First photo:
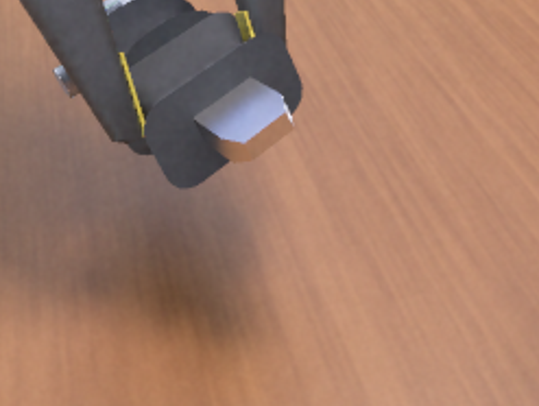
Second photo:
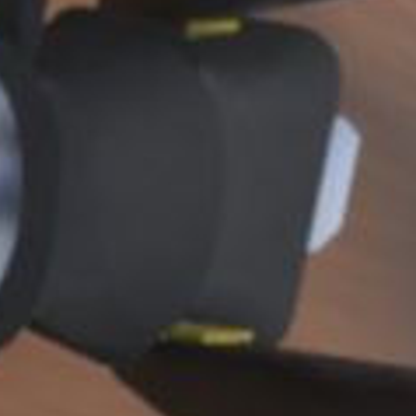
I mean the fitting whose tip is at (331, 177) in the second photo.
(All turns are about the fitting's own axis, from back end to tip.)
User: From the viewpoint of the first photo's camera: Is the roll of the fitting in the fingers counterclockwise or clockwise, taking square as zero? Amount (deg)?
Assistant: Counterclockwise, 16°
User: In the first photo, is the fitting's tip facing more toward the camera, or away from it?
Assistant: Toward
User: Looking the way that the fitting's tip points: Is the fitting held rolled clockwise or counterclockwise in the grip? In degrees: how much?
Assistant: Clockwise, 16°
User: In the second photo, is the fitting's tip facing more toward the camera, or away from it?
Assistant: Away
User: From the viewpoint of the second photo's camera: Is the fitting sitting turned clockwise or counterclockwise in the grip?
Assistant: Clockwise
